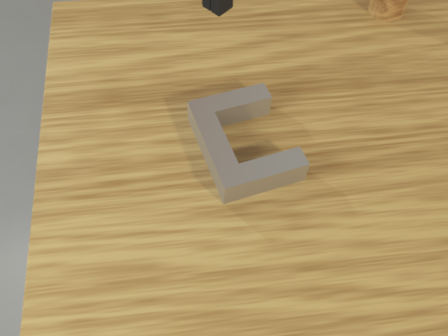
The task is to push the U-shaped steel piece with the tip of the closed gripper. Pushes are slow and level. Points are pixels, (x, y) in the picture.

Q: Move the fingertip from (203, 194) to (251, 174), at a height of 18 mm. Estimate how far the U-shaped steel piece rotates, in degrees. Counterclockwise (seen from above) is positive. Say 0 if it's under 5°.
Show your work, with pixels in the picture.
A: In the picture, it goes mostly right.
The center of mass is at (236, 142).
The push's line passes below the center of mass.
Pushing right, below the center of mass, turns it counterclockwise.
Answer: 24
